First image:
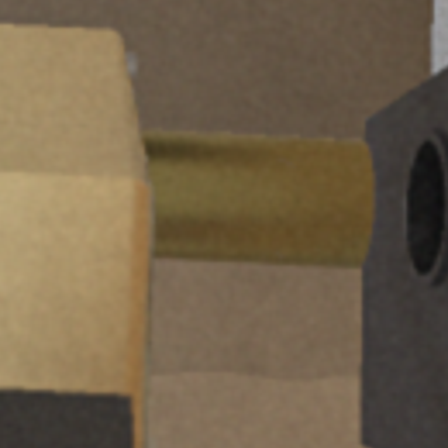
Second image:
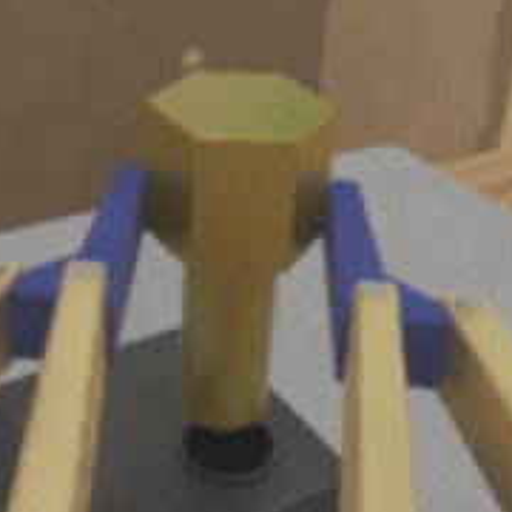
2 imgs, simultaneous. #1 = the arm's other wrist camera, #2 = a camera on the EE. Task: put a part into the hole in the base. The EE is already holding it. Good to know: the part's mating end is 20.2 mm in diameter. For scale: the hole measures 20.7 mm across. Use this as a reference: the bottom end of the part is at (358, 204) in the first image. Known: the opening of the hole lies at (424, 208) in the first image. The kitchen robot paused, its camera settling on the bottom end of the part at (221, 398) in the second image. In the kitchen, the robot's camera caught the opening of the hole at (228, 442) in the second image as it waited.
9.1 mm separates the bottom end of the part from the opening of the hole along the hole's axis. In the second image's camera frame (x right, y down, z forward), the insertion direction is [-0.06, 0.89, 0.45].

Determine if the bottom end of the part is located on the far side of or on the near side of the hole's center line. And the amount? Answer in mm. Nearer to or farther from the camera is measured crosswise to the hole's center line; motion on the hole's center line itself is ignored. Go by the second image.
far side, 4 mm
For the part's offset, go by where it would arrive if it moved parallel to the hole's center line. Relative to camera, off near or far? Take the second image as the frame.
Far
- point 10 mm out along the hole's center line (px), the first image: (358, 204)
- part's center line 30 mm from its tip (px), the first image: (164, 194)
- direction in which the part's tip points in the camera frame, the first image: [1.00, 0.05, -0.02]
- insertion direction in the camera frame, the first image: [1.00, 0.05, -0.02]
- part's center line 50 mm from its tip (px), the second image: (235, 204)
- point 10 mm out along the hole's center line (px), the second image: (231, 407)
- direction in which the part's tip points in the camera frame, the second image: [-0.06, 0.89, 0.45]
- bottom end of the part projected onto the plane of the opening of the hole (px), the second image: (219, 429)
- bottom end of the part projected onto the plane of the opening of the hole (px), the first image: (416, 207)
